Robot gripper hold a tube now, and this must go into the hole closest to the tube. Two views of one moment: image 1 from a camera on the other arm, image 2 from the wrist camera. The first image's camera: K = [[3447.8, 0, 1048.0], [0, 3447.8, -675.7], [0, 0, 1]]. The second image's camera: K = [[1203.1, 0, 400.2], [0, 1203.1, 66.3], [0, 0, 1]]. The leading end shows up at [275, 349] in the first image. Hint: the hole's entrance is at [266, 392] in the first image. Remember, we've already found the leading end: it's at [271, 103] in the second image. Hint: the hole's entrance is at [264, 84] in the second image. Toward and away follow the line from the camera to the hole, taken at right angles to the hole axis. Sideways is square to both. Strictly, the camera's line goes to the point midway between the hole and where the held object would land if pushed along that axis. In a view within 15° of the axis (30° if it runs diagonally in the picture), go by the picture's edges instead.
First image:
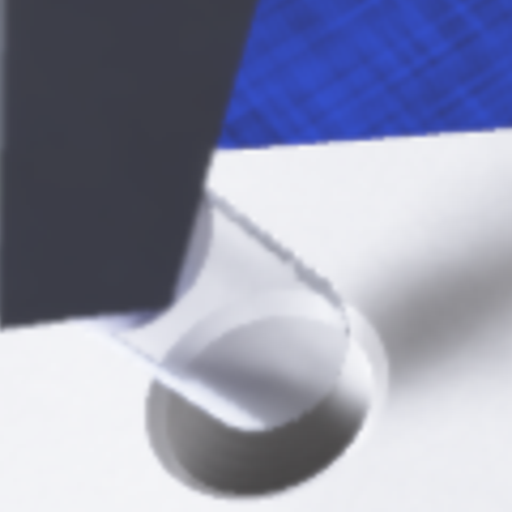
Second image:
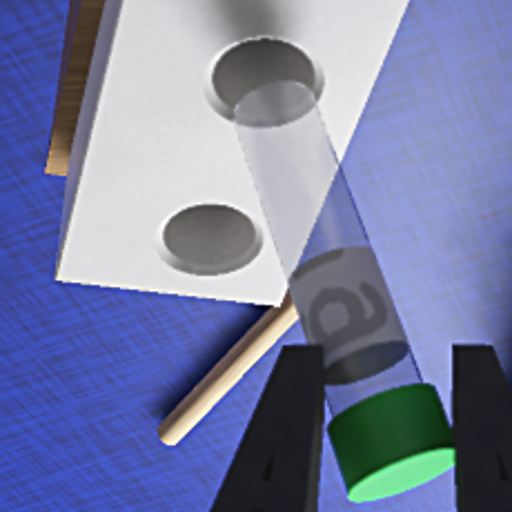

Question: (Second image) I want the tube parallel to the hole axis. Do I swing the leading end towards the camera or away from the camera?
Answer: away
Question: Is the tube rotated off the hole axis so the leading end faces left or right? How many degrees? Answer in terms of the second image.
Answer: left, 14°
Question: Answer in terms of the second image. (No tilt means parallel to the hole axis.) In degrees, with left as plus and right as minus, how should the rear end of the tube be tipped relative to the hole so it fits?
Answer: +14°
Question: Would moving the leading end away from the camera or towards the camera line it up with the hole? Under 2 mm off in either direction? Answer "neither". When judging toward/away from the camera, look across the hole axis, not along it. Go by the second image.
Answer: neither
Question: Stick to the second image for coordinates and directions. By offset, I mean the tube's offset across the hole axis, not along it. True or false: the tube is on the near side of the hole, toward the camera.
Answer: True
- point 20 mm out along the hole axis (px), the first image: [210, 204]
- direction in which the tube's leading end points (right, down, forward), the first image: [0.18, 0.51, 0.84]
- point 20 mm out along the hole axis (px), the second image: [269, 198]
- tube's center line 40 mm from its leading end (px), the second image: [379, 403]
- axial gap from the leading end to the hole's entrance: 0.0052 m
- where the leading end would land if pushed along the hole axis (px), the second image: [270, 76]
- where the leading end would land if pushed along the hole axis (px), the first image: [289, 396]
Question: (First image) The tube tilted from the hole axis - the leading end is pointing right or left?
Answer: right
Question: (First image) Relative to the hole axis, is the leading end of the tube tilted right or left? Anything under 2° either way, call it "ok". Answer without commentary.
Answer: right
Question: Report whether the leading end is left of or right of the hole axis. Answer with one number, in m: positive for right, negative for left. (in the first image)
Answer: 0.0013
